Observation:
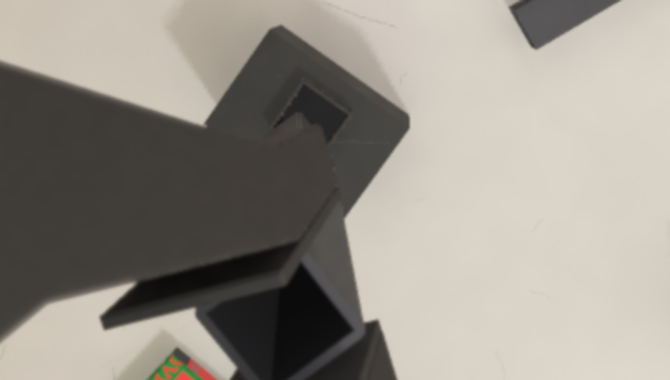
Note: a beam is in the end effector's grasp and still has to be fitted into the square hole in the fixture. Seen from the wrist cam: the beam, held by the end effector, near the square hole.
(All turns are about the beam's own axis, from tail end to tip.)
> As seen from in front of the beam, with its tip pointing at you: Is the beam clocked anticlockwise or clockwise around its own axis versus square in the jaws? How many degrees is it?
clockwise, 19.7°
